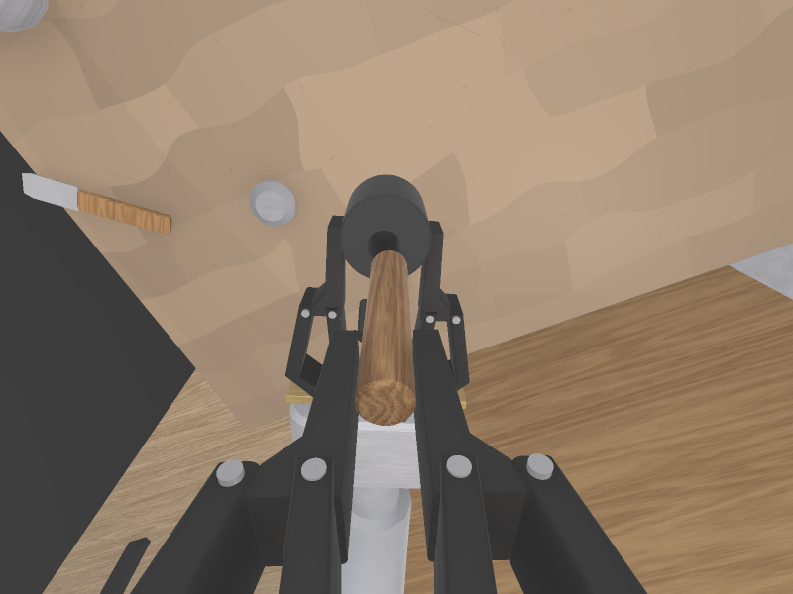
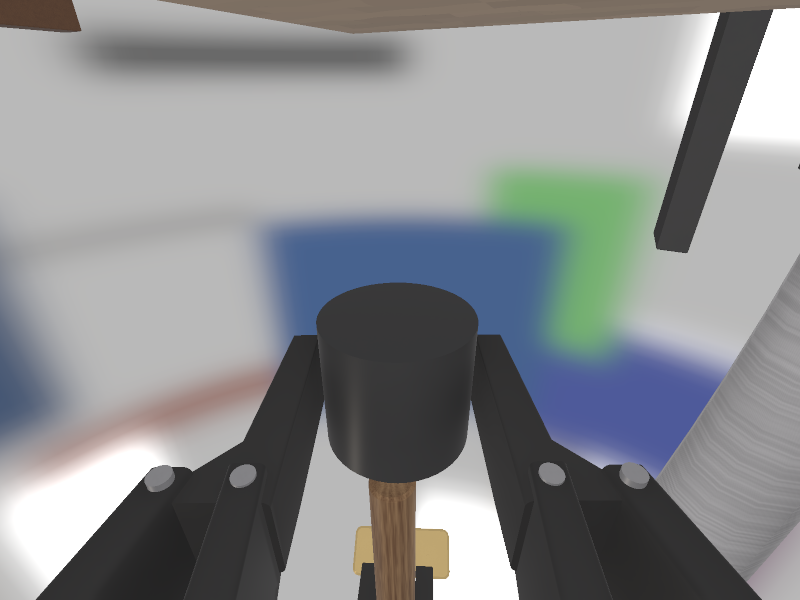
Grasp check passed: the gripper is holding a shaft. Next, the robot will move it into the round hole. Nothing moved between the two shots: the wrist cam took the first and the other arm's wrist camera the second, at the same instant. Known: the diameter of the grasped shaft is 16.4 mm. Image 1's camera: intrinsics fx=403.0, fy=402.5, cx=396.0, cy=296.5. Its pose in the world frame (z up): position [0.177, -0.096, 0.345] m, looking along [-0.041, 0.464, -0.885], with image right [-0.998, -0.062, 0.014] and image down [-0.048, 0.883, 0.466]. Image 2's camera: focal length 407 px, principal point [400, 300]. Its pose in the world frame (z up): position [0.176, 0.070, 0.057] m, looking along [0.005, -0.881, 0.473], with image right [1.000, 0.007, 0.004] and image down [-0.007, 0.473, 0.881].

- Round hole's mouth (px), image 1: [383, 246]
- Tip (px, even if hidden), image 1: [389, 266]
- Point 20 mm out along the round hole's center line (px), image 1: [383, 263]
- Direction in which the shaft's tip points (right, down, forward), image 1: [0.00, -0.49, 0.87]
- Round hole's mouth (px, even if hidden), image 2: [400, 433]
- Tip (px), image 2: [392, 479]
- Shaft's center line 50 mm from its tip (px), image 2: [394, 566]
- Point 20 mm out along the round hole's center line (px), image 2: [400, 476]
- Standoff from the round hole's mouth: 19.6 mm
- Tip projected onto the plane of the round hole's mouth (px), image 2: [391, 437]
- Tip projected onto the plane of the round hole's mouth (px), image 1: [389, 249]
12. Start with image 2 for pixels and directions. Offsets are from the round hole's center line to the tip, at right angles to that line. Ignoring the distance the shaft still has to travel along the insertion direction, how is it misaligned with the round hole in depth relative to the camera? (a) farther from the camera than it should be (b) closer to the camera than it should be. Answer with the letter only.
b
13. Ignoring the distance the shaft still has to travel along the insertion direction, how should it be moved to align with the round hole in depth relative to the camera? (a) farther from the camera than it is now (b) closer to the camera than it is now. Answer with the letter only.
a
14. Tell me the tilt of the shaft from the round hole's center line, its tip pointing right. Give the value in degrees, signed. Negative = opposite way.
-1
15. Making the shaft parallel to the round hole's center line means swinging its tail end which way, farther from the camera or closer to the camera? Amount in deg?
0 degrees
